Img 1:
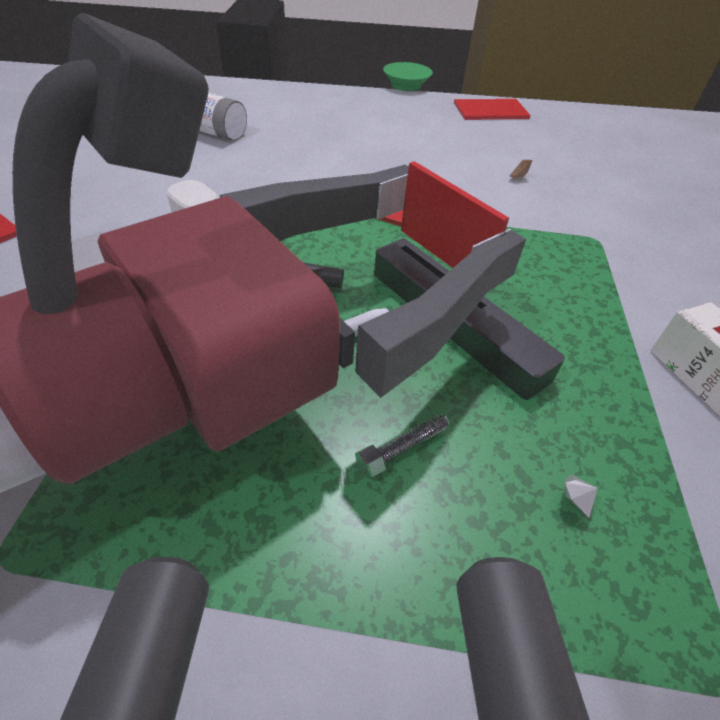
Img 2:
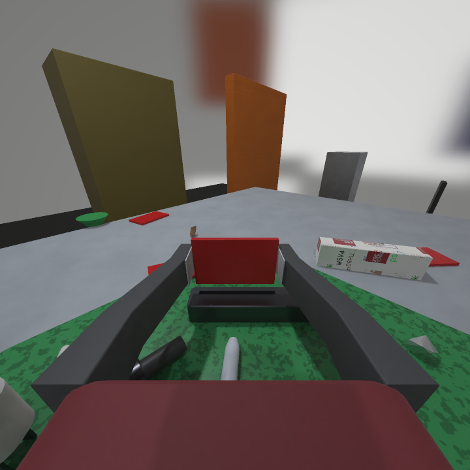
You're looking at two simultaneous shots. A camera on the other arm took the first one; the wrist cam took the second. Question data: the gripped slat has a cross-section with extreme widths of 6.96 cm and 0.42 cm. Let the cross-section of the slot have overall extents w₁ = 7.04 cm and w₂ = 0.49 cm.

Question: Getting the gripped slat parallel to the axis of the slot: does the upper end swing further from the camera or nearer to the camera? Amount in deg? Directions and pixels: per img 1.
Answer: nearer, 0.2 degrees
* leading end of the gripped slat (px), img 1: [441, 257]
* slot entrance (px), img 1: [441, 275]
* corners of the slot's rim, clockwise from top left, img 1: [399, 247], [405, 245], [487, 305], [481, 309]
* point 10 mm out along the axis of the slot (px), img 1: [443, 261]
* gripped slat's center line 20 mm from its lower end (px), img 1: [447, 228]
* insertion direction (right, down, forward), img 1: [-0.04, 0.67, 0.74]
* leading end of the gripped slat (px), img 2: [235, 282]
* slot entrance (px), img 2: [237, 292]
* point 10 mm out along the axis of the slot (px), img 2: [237, 283]
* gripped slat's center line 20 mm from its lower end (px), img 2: [235, 263]
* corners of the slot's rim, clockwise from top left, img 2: [199, 290], [274, 290], [275, 294], [198, 294]
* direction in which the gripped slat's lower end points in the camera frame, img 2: [0.00, 0.89, 0.45]
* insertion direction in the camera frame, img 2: [0.00, 0.89, 0.45]
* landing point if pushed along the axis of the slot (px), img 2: [235, 292]
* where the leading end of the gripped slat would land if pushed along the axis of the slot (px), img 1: [438, 273]
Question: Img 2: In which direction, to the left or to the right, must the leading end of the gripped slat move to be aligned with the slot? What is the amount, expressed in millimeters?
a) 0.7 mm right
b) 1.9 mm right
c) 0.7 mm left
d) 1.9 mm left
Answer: b
